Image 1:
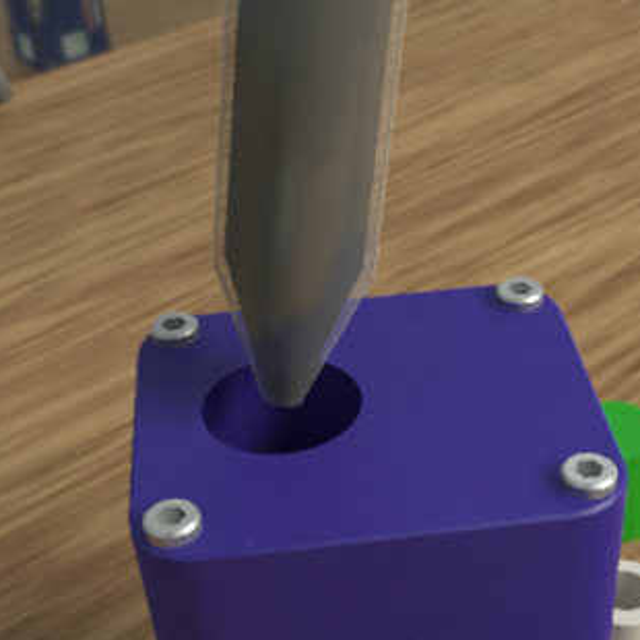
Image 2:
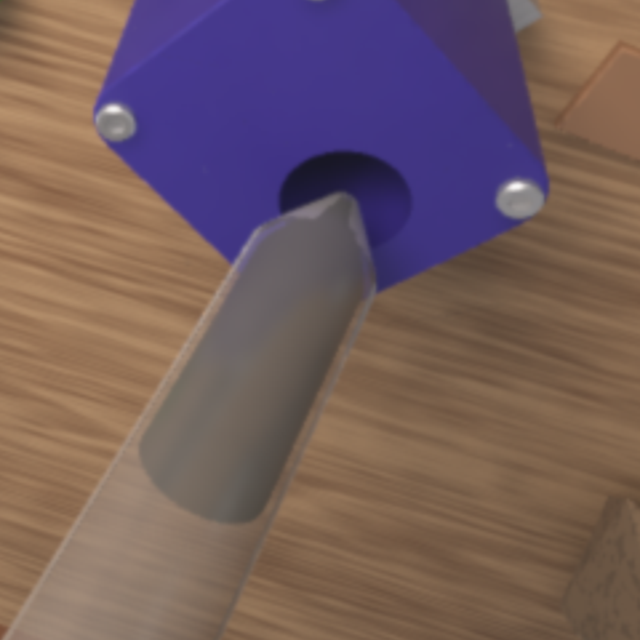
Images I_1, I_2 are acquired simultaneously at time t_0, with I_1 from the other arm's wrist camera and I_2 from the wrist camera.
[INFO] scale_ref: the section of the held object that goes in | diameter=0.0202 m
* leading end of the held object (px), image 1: (282, 398)
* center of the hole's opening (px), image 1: (282, 403)
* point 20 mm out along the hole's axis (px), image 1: (265, 270)
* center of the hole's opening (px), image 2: (344, 203)
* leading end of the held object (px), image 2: (343, 205)
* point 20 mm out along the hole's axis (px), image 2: (341, 282)
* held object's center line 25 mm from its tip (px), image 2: (294, 297)
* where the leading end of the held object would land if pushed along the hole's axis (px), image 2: (343, 202)
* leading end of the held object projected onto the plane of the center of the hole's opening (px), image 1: (282, 403)
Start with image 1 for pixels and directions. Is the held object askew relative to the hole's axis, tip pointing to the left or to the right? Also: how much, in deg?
10.8 degrees left
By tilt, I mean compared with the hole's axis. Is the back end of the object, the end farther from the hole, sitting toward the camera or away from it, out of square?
Away from it
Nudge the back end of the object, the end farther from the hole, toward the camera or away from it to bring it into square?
Toward the camera
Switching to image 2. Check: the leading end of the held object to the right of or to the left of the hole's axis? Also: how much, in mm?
0.0 mm
